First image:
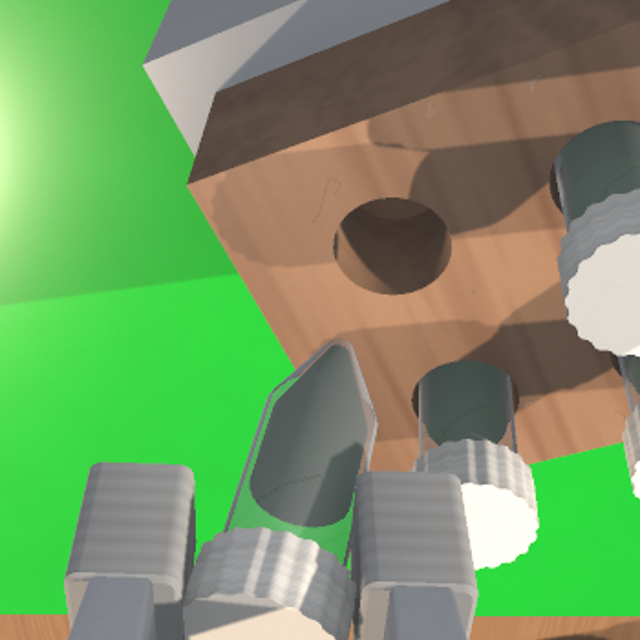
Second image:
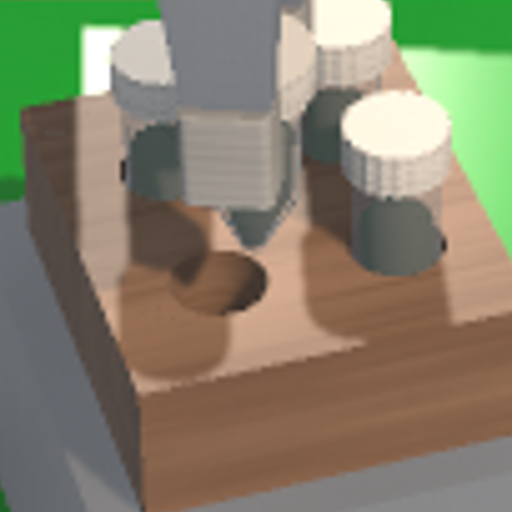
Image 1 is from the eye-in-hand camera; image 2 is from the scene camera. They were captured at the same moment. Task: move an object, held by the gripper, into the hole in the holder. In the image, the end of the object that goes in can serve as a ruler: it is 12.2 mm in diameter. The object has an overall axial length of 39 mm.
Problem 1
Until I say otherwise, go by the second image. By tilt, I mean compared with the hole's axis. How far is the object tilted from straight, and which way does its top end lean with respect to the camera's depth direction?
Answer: 8.0 degrees, top end toward the camera
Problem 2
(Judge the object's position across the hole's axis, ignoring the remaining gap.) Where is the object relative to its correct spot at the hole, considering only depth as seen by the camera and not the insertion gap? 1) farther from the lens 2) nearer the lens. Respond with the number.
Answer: 2
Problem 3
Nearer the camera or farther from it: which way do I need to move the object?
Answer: Farther from it.
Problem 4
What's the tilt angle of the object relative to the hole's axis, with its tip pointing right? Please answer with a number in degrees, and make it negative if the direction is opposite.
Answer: -2.2
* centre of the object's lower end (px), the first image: [340, 348]
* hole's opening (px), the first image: [392, 248]
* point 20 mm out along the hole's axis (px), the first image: [388, 357]
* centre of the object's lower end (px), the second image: [252, 244]
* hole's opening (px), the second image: [218, 282]
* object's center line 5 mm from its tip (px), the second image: [253, 220]
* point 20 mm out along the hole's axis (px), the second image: [214, 171]
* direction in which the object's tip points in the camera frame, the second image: [-0.04, 0.71, 0.71]
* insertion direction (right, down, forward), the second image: [0.00, 0.80, 0.60]
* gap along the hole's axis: 12.0 mm
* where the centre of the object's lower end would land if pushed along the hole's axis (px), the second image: [254, 310]
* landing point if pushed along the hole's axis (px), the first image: [345, 285]
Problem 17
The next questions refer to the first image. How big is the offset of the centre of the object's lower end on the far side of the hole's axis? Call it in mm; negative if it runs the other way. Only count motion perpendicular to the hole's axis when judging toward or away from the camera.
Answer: 5.9
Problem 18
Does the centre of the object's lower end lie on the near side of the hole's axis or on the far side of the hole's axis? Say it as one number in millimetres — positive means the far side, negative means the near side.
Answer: 5.9
